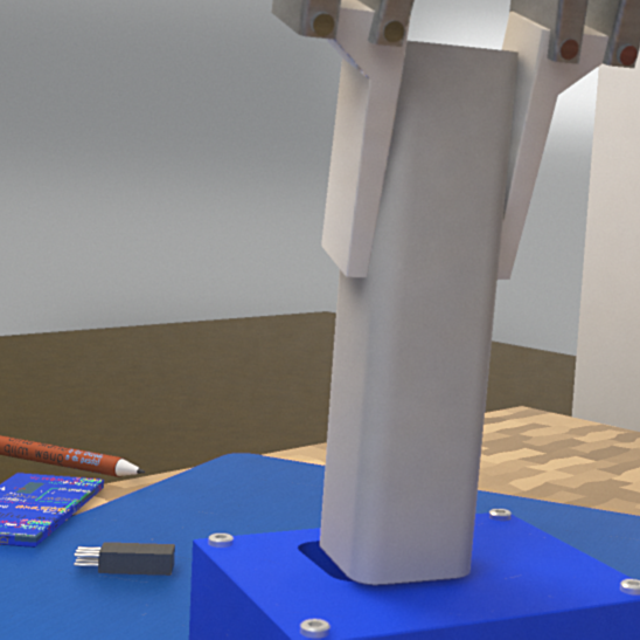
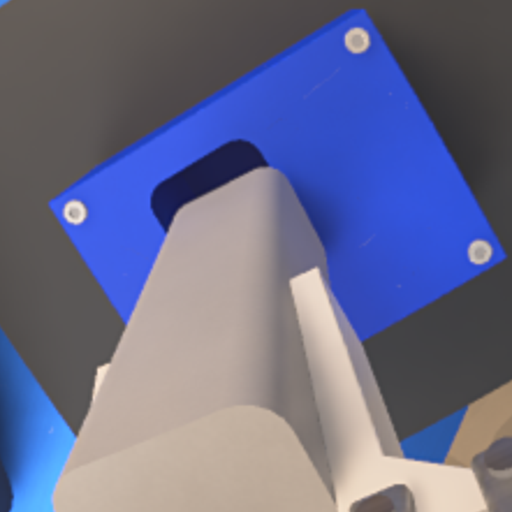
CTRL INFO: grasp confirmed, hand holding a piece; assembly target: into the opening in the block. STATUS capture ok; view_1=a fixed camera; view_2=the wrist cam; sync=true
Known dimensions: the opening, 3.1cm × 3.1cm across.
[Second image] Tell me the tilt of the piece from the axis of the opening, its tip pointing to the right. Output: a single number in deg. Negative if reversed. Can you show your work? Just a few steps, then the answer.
Tip at x=249, y=241
50 mm back along its center line: x=240, y=318
If it were straight, that would be at x=233, y=308
The difference has a component of 6.6 px to the right
At about 5.25 px/mm, that's 6.6 / 5.25 = 1.3 mm
Its back end leans asin(1.3 / 50) = 1° that way, so its tip points to the left
Answer: -1
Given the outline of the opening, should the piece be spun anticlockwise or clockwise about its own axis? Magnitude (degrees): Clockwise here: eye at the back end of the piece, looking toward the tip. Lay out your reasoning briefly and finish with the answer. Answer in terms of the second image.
Across its tip, its midline runs from x=194, y=268 to x=306, y=213
Matched to the opening, that would run from x=196, y=271 to x=303, y=210
So it's rolled about 4° clockwise
Answer: 4° anticlockwise
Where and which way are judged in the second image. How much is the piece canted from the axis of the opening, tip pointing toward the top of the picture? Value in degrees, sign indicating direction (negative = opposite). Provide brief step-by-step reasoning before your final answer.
Tip at x=249, y=241
50 mm back along its center line: x=240, y=318
If it were straight, that would be at x=233, y=308
The difference has a component of 9.7 px toward the bottom of the picture
At about 4.92 px/mm, that's 9.7 / 4.92 = 2.0 mm
Its back end leans asin(2.0 / 50) = 2° that way, so its tip points toward the top of the picture
Answer: 2
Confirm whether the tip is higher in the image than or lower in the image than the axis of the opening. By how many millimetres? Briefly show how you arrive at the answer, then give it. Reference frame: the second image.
Tip at x=249, y=241, opening at x=226, y=215
Gap along the axis ≈ 2.5 mm
Pushed straight in, it lands at x=250, y=239
Its miss has a component of 22.8 px toward the bottom of the picture
Scale that way ≈ 3.93 px/mm
Offset = 22.8 / 3.93 = 5.8 mm
Answer: 5.8 mm lower
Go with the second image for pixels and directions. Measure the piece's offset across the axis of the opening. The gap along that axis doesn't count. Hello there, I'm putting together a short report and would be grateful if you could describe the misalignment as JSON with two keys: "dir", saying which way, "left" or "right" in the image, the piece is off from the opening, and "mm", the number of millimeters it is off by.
{"dir": "right", "mm": 6.0}
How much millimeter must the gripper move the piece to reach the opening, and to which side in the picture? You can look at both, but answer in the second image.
6.0 mm to the left
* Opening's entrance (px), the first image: x=371, y=556
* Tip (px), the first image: x=393, y=556
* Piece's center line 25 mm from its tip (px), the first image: x=402, y=456
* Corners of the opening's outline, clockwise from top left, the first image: x=289, y=543, x=399, y=532, x=457, y=570, x=339, y=584
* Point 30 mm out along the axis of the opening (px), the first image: x=378, y=437
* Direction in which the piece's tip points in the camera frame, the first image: [-0.08, 0.98, 0.16]
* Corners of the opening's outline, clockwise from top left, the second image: x=140, y=193, x=247, y=129, x=312, y=236, x=206, y=297
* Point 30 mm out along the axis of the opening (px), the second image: x=214, y=247
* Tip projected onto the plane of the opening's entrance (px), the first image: x=393, y=566
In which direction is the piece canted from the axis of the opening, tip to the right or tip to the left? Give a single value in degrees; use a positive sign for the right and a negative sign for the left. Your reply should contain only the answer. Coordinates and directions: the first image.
-1
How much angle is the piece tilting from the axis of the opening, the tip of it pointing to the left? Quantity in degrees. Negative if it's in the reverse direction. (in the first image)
1
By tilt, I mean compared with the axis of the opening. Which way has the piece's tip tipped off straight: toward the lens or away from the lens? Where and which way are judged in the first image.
Away from the lens, by 2°.
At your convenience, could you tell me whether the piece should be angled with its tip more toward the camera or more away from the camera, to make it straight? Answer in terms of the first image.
Toward
